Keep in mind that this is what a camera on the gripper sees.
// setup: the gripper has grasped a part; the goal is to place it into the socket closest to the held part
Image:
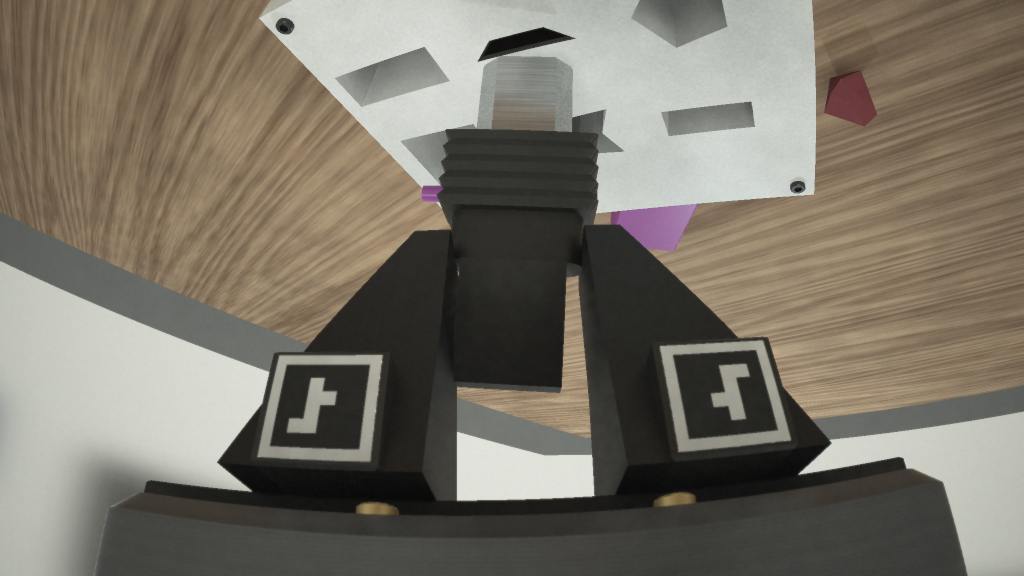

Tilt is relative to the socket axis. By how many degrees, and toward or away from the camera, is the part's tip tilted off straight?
8 degrees, toward the camera.
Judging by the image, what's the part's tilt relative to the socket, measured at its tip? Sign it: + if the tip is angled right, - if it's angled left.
-6°
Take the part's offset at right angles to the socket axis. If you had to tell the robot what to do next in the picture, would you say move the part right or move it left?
I'd say move it left.
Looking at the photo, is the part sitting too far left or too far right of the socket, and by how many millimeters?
Too far right, 2.6 mm
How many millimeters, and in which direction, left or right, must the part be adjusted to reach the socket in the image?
2.6 mm, left
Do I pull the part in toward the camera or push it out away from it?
Push it out away from the camera, 1.0 mm.
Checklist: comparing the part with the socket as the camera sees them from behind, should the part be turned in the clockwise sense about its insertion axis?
No
